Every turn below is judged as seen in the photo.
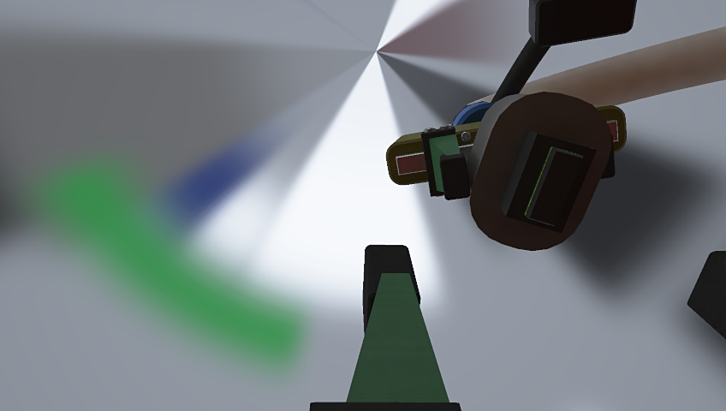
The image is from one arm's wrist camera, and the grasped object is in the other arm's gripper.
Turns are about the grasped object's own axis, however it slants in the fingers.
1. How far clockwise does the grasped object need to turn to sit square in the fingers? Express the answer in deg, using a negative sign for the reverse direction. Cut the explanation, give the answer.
-26

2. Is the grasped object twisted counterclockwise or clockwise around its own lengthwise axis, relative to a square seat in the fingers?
clockwise
